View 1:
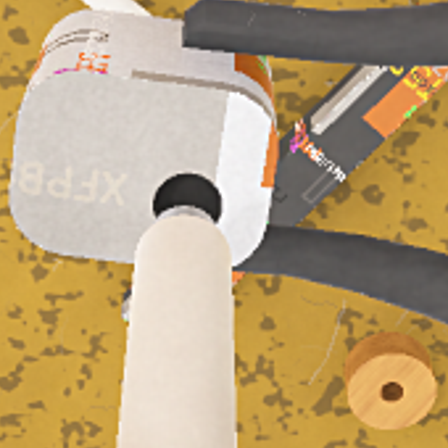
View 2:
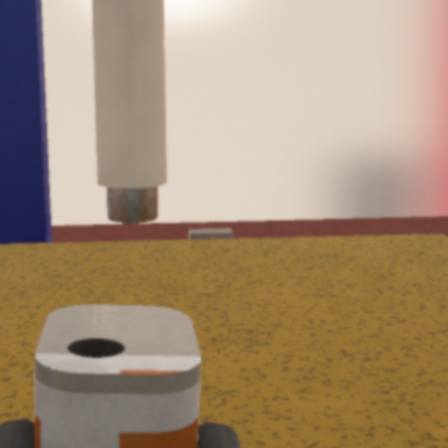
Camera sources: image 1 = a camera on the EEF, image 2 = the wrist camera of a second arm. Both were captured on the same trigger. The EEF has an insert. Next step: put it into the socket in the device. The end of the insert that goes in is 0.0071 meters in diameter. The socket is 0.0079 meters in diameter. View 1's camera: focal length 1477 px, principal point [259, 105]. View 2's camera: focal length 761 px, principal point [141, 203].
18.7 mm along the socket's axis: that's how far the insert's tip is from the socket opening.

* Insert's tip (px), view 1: [184, 235]
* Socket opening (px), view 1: [187, 205]
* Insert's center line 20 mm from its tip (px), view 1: [180, 335]
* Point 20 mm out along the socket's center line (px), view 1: [184, 281]
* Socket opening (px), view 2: [96, 347]
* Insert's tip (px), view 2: [132, 218]
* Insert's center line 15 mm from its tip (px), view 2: [130, 110]
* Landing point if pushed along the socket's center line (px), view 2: [129, 346]
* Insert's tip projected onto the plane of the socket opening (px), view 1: [187, 167]

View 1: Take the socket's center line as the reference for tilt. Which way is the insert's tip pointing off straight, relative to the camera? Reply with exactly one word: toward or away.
toward

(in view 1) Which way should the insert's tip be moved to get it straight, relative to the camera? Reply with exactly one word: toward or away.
away

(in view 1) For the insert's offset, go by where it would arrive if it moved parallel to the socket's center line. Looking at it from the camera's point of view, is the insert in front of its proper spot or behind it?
front

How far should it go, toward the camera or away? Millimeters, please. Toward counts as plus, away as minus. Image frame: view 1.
-4.7 mm

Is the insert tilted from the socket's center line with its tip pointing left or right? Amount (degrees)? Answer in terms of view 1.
0°
